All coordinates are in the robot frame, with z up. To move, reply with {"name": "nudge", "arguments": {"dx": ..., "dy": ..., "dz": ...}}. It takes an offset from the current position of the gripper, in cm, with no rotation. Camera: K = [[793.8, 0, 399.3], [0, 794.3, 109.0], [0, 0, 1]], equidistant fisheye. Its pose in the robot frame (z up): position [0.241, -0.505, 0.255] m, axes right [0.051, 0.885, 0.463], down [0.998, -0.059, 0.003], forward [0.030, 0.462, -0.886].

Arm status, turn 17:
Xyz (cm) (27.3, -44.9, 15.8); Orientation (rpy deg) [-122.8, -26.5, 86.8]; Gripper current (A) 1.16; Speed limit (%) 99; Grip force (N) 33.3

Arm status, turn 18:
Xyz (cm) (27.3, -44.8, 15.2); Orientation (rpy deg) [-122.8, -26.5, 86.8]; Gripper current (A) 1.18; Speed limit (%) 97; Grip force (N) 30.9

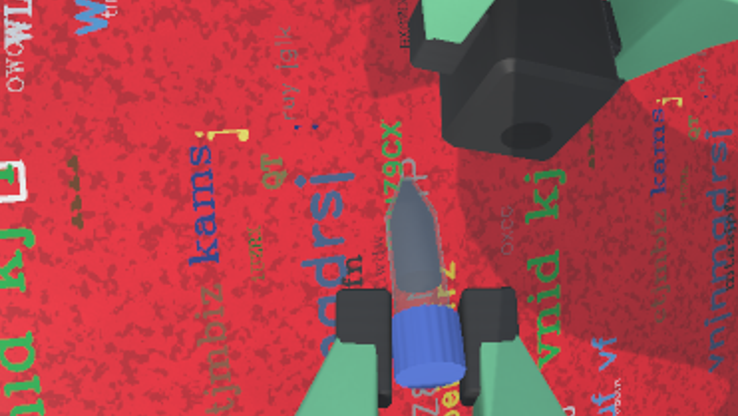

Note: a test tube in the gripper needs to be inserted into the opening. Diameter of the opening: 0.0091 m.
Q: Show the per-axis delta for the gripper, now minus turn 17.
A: (0.0, 0.1, -0.6)
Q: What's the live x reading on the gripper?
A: 27.3 cm
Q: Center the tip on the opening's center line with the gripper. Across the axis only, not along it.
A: {"name": "nudge", "arguments": {"dx": 0.0, "dy": 1.8, "dz": 1.0}}
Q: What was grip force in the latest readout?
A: 30.9 N
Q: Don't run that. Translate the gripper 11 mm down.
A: {"name": "nudge", "arguments": {"dx": 0.0, "dy": 0.0, "dz": -1.1}}
